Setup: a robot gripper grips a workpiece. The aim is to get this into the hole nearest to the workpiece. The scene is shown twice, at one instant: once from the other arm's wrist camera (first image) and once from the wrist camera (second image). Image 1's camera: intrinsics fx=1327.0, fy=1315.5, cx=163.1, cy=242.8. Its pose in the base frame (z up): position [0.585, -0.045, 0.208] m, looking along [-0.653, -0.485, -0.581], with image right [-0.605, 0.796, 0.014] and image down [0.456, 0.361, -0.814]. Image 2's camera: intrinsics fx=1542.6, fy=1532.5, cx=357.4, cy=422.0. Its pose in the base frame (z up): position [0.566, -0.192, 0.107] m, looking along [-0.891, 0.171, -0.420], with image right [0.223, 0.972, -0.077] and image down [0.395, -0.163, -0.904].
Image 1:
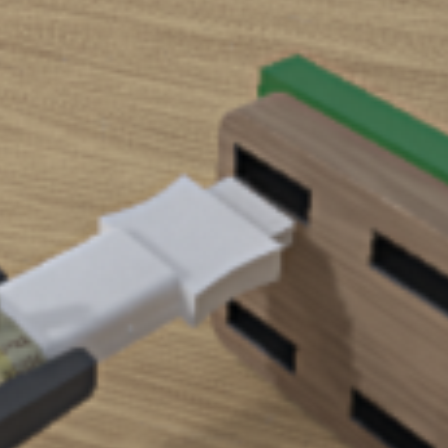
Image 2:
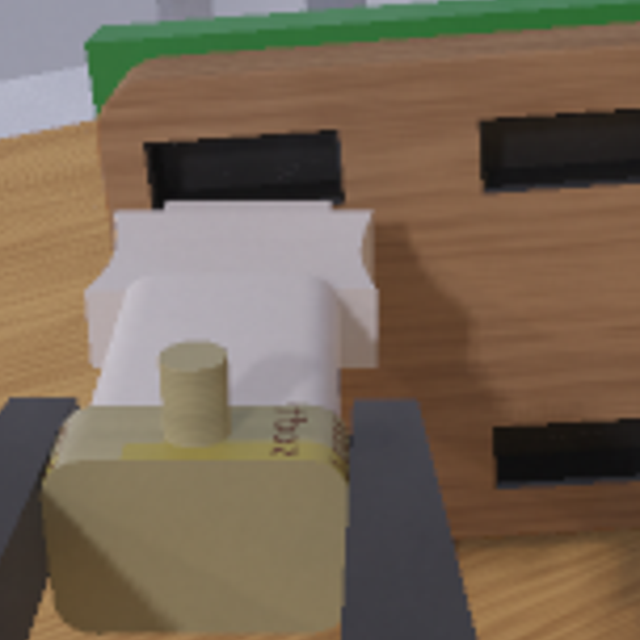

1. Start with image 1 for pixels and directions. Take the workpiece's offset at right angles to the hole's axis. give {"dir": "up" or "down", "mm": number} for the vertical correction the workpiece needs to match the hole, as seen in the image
{"dir": "up", "mm": 4.0}
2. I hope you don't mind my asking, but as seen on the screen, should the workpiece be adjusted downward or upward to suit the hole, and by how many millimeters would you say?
Upward, 4.0 mm
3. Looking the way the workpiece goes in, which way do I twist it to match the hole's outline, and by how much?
Counterclockwise, 4°
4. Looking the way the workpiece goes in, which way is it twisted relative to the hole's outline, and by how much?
Clockwise, 4°
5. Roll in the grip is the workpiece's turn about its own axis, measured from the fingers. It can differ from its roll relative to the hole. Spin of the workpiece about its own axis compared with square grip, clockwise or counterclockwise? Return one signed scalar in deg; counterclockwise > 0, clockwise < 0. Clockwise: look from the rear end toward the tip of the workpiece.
0
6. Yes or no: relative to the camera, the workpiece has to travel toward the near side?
Yes
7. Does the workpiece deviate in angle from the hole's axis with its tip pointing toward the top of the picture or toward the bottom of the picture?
Up
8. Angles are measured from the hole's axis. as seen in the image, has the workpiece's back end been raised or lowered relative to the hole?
it's been lowered.
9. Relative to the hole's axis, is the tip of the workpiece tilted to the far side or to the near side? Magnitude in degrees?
1 deg to the near side
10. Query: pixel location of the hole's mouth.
(271, 184)
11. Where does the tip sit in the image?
(261, 209)
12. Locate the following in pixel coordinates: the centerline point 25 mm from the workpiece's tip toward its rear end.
(171, 257)
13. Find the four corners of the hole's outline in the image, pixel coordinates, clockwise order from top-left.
(236, 145), (310, 191), (307, 224), (234, 177)
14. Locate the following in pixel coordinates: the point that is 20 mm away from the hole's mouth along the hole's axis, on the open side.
(198, 216)
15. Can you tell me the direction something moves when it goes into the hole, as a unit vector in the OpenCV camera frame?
[0.78, -0.35, 0.51]
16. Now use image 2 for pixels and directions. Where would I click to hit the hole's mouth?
(244, 173)
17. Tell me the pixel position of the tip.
(249, 220)
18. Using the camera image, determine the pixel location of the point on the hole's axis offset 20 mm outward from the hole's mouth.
(228, 222)
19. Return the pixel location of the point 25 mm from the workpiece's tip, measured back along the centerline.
(236, 302)
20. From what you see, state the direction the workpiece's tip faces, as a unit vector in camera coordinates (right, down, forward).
[-0.01, -0.48, 0.88]
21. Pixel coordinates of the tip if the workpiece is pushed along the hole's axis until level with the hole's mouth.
(250, 214)
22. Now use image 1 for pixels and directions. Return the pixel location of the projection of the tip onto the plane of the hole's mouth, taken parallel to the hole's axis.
(270, 205)
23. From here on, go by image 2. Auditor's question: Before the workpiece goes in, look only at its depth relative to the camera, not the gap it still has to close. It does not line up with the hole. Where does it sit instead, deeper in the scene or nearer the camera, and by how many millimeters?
Deeper in the scene, 4.8 mm
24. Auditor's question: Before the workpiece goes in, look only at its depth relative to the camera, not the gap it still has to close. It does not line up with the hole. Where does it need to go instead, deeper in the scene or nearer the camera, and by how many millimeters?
Nearer the camera, 4.8 mm
